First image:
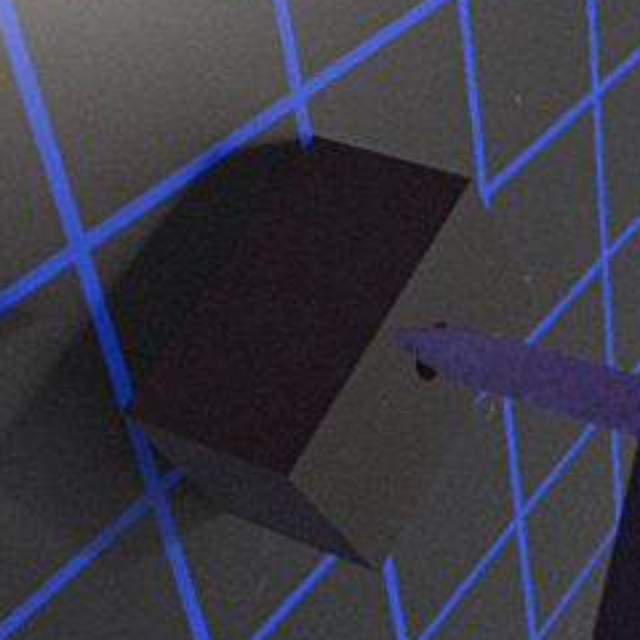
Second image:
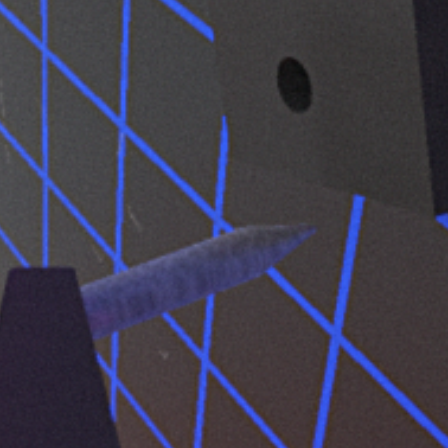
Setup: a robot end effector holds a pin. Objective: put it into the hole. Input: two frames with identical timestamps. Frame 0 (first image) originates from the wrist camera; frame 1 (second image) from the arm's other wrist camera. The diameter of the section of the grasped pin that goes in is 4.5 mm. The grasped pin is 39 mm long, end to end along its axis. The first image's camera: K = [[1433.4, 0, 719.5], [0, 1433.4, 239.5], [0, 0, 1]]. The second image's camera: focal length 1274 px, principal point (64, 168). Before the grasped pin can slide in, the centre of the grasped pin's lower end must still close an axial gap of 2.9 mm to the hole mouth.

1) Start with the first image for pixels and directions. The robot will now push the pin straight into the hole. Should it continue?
Not yet. Move the pin 1.27 cm away from the camera. Then slide it straight in.
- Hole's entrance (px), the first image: (434, 351)
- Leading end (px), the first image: (388, 333)
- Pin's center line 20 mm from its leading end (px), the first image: (608, 397)
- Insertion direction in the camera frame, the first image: [-0.91, -0.25, 0.35]
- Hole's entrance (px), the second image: (294, 85)
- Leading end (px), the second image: (314, 227)
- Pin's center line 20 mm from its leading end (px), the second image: (119, 301)
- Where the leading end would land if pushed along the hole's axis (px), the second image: (339, 218)
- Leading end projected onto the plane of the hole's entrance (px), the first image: (359, 323)
